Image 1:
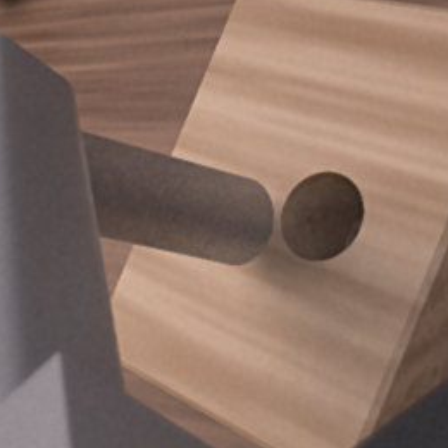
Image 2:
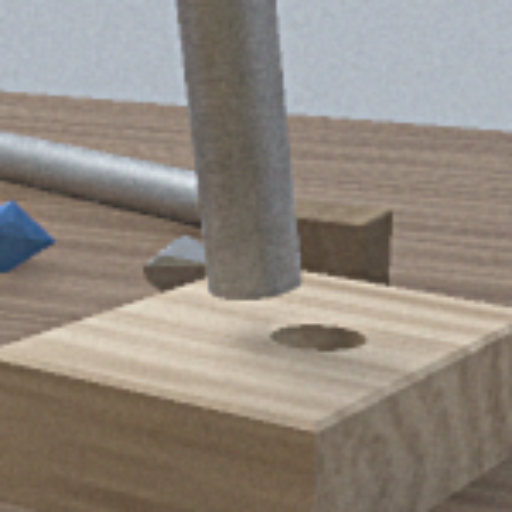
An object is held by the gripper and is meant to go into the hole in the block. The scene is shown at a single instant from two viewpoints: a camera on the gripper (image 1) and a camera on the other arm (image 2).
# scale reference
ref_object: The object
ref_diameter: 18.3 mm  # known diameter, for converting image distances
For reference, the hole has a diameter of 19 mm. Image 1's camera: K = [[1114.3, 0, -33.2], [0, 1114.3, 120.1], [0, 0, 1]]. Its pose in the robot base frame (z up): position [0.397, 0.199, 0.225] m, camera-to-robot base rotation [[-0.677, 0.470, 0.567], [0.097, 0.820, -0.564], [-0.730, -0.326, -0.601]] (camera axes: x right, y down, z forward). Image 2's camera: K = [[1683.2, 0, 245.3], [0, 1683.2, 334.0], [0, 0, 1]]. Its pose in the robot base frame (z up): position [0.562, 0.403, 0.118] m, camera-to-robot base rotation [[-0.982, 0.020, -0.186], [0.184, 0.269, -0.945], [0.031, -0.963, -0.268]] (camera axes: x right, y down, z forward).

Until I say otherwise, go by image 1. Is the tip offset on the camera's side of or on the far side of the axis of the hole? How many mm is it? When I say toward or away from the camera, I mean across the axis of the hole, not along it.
10 mm to the far side
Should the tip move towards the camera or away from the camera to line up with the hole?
Towards
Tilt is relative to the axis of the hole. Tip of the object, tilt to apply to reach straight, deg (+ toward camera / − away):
-4°
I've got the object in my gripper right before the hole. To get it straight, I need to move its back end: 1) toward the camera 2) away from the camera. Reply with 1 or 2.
1
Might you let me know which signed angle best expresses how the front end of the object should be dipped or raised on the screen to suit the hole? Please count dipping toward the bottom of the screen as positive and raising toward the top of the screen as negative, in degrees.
+8°
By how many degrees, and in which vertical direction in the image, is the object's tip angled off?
8° up
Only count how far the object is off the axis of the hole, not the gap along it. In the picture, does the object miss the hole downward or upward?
It misses downward in the picture.
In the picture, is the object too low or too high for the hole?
It's too low in the picture.
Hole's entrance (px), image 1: (321, 215)
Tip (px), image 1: (238, 221)
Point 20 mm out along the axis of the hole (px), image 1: (265, 187)
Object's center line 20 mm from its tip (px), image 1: (169, 203)
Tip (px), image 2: (255, 285)
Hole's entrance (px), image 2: (318, 337)
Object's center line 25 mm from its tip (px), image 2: (242, 160)
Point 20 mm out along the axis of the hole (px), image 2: (323, 237)
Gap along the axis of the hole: 10 mm
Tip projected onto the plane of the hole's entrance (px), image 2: (253, 336)
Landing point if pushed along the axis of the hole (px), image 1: (267, 234)
